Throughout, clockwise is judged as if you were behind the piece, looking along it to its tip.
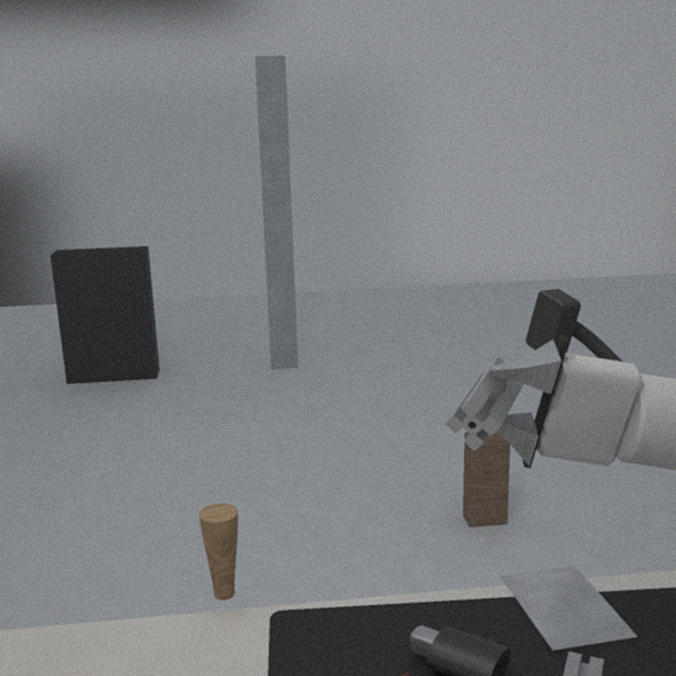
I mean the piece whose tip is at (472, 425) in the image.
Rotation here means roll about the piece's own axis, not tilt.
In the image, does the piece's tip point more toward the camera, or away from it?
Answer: Toward
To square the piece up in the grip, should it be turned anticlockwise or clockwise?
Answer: Clockwise
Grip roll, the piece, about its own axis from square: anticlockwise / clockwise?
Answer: Anticlockwise
